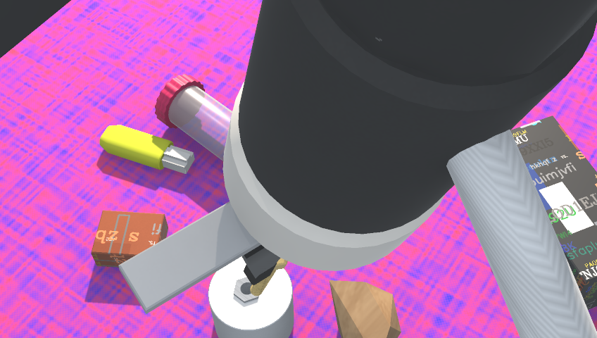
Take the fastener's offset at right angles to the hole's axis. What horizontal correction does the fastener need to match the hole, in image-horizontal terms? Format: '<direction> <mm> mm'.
left 4.0 mm

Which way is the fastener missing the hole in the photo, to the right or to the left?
It's missing it to the right.

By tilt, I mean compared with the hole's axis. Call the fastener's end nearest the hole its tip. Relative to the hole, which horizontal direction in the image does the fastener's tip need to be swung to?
Right

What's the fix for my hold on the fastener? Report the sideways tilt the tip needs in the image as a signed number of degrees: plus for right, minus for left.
17°

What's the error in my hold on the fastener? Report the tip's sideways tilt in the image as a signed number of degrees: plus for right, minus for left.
-17°

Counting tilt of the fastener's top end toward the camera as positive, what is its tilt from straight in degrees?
7°

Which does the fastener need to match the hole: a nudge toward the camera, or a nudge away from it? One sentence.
It needs a nudge away from the camera.

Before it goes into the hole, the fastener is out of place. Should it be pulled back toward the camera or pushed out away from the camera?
Pushed out

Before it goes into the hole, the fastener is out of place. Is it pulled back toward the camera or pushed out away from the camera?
Pulled back
